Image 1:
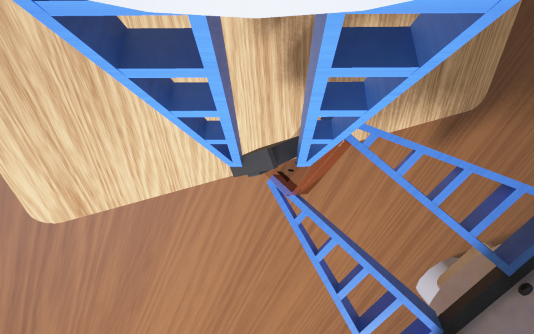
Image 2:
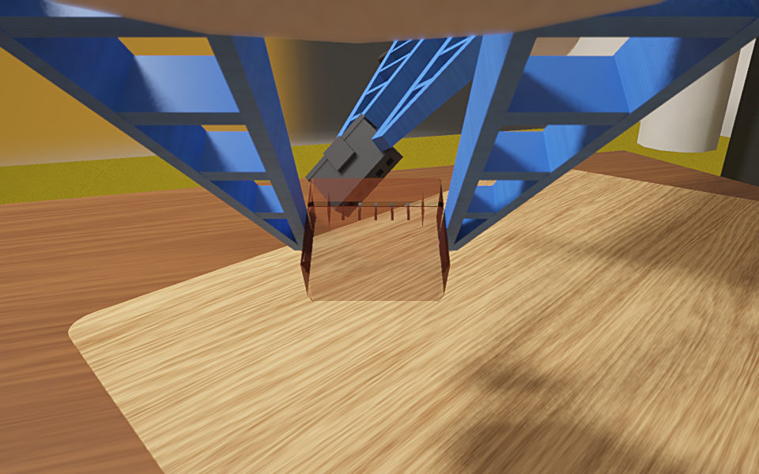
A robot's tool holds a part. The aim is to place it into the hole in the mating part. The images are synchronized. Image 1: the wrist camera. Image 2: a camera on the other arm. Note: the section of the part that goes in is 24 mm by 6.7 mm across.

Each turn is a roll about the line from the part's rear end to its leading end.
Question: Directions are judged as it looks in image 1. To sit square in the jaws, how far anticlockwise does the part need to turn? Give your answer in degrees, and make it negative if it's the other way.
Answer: -29

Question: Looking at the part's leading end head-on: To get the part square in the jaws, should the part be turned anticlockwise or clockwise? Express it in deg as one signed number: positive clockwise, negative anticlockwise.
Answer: -29
